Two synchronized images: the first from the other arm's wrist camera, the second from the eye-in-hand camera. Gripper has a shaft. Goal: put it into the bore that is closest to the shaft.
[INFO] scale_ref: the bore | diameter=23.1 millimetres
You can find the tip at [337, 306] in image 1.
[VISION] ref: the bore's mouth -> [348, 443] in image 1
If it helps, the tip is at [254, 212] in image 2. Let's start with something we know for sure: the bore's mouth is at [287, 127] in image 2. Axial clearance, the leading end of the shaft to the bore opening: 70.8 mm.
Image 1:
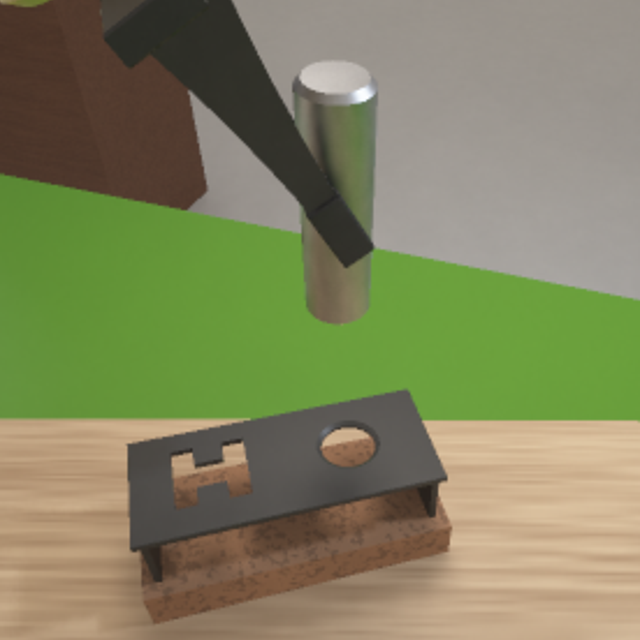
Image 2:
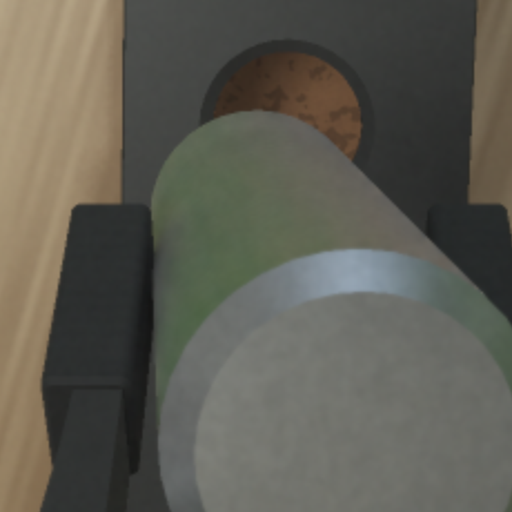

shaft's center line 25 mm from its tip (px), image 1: [337, 249]
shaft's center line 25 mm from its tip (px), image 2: [274, 257]
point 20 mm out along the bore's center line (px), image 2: [287, 144]
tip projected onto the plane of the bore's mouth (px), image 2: [264, 131]
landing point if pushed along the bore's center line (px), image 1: [344, 438]
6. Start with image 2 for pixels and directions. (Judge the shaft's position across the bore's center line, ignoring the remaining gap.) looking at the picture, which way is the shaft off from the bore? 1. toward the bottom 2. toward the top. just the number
1
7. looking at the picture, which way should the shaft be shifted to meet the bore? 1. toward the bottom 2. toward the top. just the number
2
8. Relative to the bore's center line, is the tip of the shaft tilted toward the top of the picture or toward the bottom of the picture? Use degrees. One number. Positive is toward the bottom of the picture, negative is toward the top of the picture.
0
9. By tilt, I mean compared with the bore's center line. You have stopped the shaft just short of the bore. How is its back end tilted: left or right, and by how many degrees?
Right, 5°
